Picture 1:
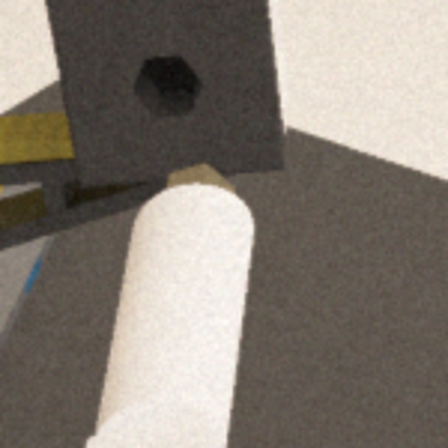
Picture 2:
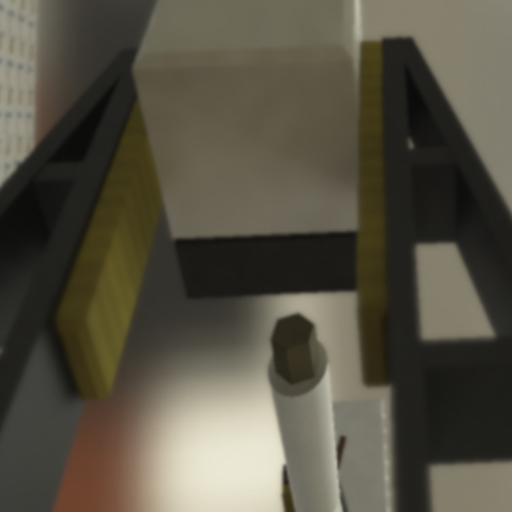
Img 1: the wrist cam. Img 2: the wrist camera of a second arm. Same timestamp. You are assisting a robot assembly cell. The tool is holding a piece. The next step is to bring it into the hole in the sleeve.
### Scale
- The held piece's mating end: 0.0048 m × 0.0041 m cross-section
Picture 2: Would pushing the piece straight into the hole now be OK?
No. Twist the piece 12 degrees clockwise, as seen from its back end. Shift the piece 0.7 mm right and 3.2 mm to the near side. Then slide it straight in.
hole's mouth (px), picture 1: (167, 86)
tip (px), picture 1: (198, 196)
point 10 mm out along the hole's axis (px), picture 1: (157, 136)
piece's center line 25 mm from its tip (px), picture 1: (168, 391)
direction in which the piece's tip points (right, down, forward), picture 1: [-0.05, -0.51, 0.86]
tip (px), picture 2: (292, 330)
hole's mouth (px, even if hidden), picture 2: (286, 227)
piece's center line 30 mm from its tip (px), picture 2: (316, 495)
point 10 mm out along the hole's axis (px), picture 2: (296, 303)
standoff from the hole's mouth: 17.7 mm
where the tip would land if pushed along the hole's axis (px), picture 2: (274, 203)
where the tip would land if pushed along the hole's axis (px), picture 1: (211, 100)
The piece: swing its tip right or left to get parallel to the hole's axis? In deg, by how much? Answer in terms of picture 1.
0 degrees
